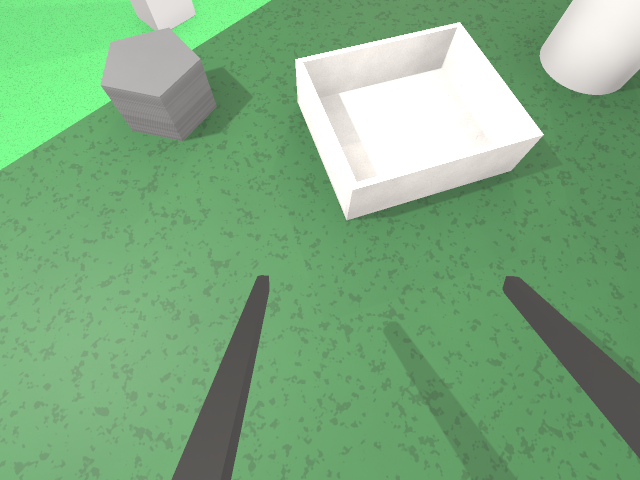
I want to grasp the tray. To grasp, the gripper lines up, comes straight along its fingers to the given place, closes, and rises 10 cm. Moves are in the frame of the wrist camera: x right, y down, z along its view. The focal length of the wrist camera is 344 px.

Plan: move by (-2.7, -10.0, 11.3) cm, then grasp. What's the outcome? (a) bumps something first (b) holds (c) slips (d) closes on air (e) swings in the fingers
b

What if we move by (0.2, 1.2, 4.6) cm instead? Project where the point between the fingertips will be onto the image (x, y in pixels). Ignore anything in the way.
(374, 295)

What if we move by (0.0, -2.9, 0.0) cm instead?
(387, 203)

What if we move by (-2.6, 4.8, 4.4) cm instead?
(317, 369)

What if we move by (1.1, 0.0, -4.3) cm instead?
(466, 304)
